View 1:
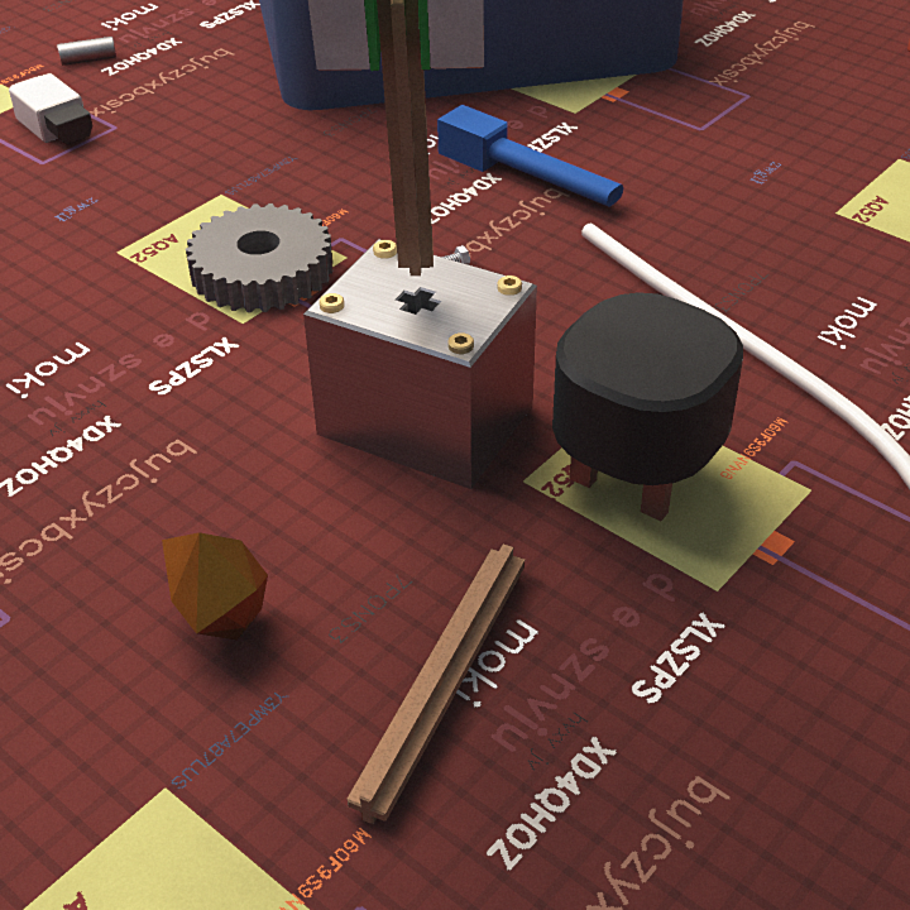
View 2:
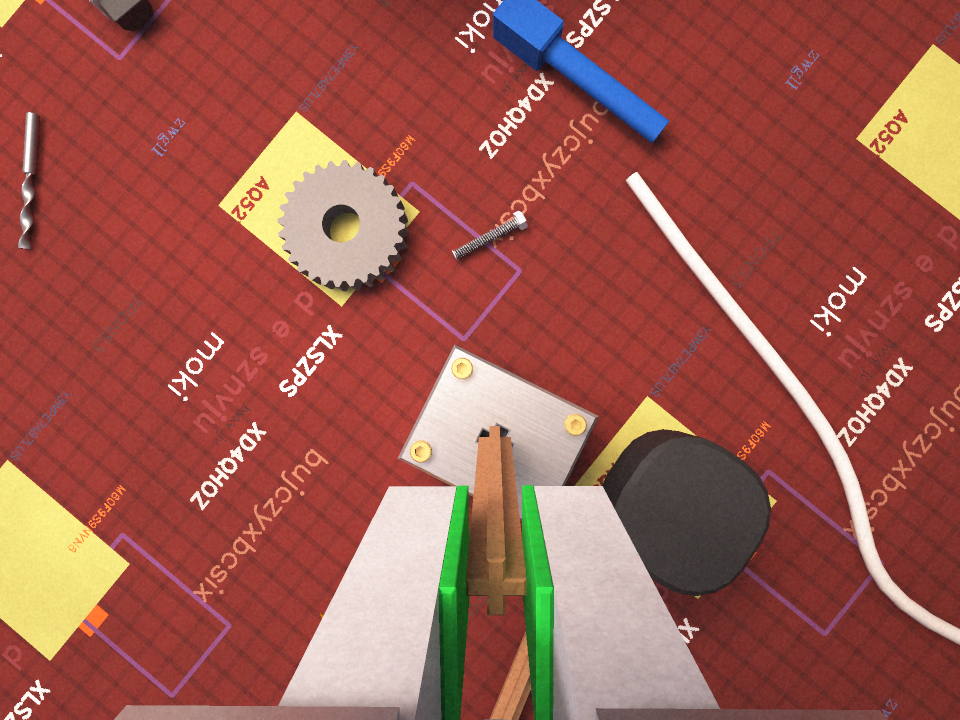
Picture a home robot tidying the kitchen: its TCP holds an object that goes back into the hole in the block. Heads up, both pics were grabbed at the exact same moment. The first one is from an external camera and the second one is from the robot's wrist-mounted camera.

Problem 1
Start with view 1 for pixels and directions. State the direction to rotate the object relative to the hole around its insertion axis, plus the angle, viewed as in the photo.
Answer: clockwise, 27°

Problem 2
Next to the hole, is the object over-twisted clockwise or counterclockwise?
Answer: counterclockwise

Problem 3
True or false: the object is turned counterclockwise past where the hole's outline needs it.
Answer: True

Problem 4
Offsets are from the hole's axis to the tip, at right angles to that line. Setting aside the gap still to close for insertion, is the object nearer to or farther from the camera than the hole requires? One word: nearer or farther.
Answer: farther

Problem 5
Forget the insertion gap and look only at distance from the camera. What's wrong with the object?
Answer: Too far from the camera.

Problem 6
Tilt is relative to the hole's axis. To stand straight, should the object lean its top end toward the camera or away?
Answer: away

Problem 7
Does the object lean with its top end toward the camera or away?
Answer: toward
